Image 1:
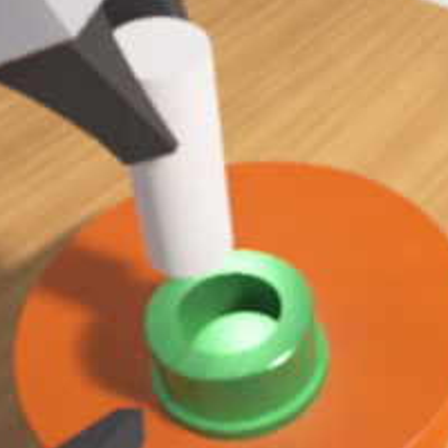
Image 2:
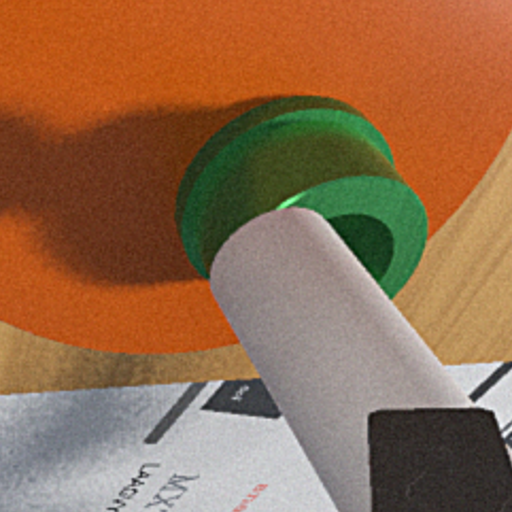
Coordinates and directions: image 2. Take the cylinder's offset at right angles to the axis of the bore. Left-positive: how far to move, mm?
-7 mm

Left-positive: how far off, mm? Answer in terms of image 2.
7 mm

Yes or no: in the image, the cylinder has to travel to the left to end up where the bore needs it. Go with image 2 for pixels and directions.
No

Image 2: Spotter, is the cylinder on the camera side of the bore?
Yes

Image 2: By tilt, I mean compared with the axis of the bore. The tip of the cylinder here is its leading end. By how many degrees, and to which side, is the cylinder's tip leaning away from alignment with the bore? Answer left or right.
4 degrees, left

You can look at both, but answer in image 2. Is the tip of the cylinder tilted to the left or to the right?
The tip is tilted to the left.
